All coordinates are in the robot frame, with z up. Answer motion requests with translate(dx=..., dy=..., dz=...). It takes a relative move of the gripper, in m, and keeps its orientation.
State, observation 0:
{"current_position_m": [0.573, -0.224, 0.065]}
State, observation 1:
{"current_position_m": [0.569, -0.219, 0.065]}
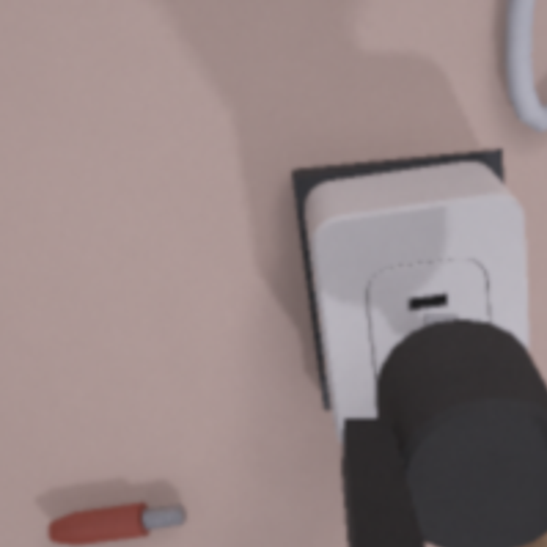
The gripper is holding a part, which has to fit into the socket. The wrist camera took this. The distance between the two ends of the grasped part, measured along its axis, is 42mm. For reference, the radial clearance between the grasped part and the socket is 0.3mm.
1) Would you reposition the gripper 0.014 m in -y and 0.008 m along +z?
translate(dx=0.000, dy=-0.014, dz=0.008)
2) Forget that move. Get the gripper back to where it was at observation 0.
translate(dx=0.004, dy=-0.005, dz=0.000)
